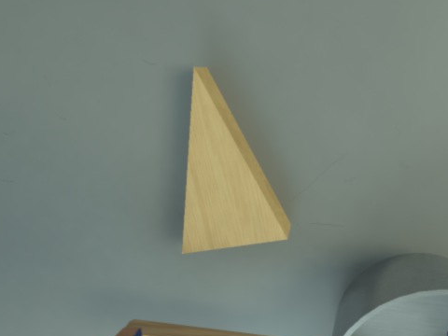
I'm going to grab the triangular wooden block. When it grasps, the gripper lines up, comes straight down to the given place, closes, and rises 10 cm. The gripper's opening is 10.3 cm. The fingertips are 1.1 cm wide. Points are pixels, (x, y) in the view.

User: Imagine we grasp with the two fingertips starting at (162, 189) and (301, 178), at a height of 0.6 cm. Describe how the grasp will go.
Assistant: It's held firmly, and lifts cleanly.
